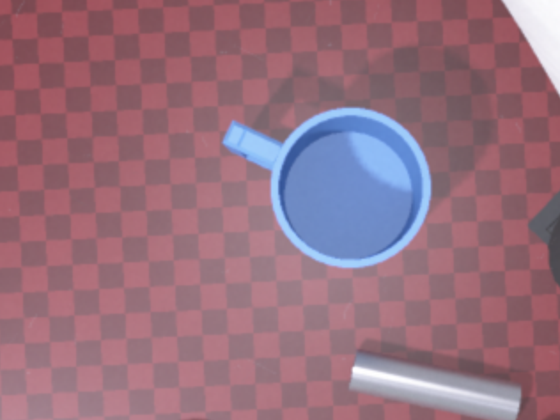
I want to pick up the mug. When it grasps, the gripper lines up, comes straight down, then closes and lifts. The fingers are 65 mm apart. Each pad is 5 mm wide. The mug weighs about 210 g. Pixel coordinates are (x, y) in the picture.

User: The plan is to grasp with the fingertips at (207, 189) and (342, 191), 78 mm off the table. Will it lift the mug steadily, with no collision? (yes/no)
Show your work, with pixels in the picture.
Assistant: Way in: clear.
The fingers overlap it by 14 mm from their tips.
Width at the pads: 3 mm
Once gripped, the pads press on it head-on.
Weight: about 210 g
Center of mass: (338, 187), 30 mm horizontally from the middle of where it's gripped
The pads can hold that.
Answer: yes
